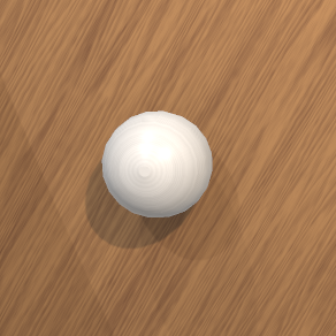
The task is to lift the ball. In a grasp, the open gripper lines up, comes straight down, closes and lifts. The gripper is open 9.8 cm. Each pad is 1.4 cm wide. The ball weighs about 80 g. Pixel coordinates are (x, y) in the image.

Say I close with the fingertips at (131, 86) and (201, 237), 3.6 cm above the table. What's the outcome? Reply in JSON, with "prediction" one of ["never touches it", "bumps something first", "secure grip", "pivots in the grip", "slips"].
{"prediction": "secure grip"}
